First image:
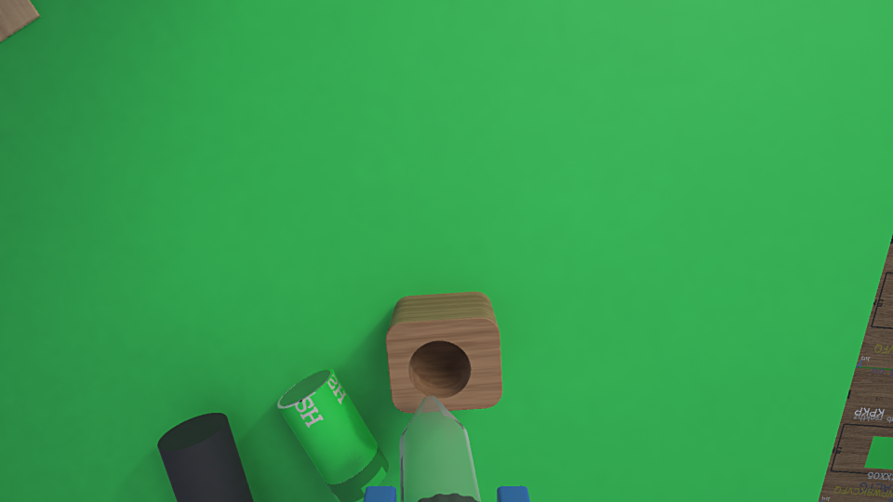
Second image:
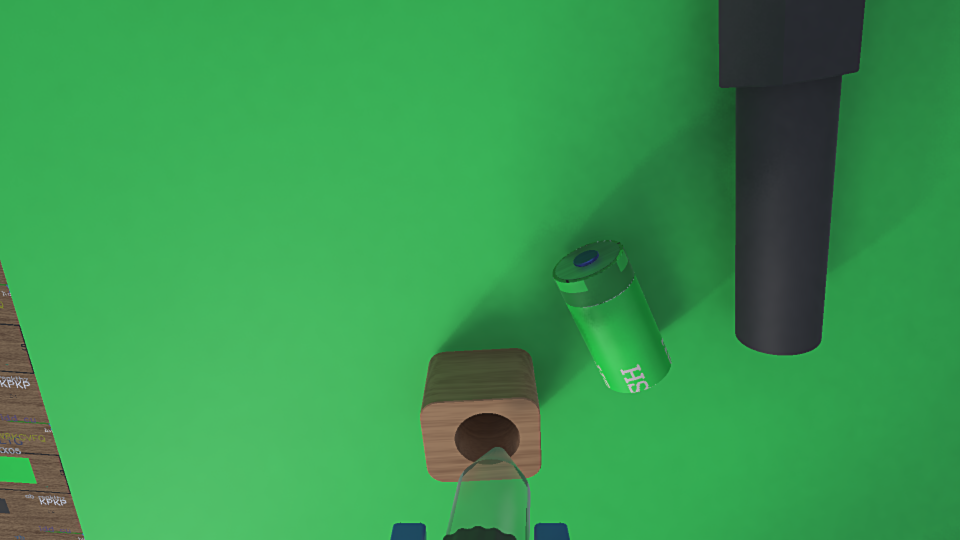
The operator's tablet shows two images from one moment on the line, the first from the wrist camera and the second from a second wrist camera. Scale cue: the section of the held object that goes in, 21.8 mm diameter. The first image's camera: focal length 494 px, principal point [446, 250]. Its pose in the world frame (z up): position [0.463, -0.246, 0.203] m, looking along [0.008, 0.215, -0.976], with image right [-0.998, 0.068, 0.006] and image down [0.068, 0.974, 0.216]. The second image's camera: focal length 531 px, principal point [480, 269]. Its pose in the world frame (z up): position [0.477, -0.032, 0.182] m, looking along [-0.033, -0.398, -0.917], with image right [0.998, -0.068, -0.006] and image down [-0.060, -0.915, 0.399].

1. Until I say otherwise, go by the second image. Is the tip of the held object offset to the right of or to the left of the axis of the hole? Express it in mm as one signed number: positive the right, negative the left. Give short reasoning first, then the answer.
Tip at [498, 454], hole at [487, 439]
Gap along the axis ≈ 13.4 mm
Pushed straight in, it lands at [497, 427]
Its miss has a component of 10.0 px to the right
Scale that way ≈ 2.81 px/mm
Offset = 10.0 / 2.81 = 3.6 mm
Answer: 3.6
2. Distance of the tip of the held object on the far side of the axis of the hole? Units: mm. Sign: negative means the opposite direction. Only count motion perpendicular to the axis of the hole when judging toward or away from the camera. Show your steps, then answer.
The second image: tip at [498, 454], hole at [487, 439]
The first image: tip at [429, 401], hole at [439, 370]
Let g be the gap along the axis, d the offset away from the second image's camera, and s the offset to the right in the second image
s ≈ 3.5 mm
In the second image it looks 4.7 mm out along the axis: 0.66 g + 0.75 d - 0.01 s = 4.7
In the first image it looks 10.9 mm out along the axis: 0.44 g - 0.9 d + 0.04 s = 10.9
Solving: g = 13.3 mm, d = -5.4 mm
Answer: -5.4
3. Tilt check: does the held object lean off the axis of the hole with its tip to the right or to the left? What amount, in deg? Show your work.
Tip at [498, 454]
30 mm back along its center line: [490, 516]
If it were straight, that would be at [500, 531]
The difference has a component of 9.9 px to the left
At about 3.61 px/mm, that's 9.9 / 3.61 = 2.7 mm
Its rear end leans asin(2.7 / 30) = 5° that way, so its tip points to the right
Answer: right, 5°
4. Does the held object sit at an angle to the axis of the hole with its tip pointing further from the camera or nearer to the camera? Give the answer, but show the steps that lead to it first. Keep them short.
Tip at [498, 454]
30 mm back along its center line: [490, 516]
If it were straight, that would be at [500, 531]
The difference has a component of 13.7 px nearer to the camera
At about 2.62 px/mm, that's 13.7 / 2.62 = 5.2 mm
Its rear end leans asin(5.2 / 30) = 10° that way, so its tip points further from the camera
Answer: further
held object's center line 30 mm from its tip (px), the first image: [436, 469]
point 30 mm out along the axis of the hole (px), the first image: [438, 413]
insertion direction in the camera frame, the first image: [-0.01, -0.22, 0.98]
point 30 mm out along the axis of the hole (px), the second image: [488, 507]
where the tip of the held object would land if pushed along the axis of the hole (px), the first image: [430, 383]
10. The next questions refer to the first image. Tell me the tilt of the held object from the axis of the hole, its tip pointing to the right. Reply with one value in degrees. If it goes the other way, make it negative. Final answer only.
-6
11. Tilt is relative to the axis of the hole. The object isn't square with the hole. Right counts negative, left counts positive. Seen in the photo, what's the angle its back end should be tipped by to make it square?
6°
